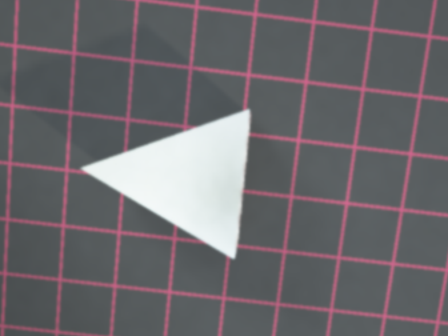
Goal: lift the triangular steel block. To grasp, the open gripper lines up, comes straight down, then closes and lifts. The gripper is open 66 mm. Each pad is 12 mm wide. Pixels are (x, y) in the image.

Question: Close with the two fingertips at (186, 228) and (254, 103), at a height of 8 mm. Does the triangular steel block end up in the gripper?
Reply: Yes.
